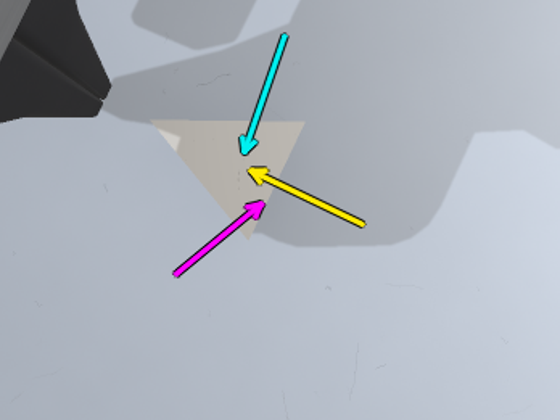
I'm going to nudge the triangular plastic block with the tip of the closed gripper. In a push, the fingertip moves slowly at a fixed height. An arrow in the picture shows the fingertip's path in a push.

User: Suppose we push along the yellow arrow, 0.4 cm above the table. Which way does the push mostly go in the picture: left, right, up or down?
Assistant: left

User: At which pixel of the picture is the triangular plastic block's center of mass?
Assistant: [233, 162]

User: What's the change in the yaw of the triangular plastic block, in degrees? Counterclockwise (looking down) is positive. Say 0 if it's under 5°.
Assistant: 0
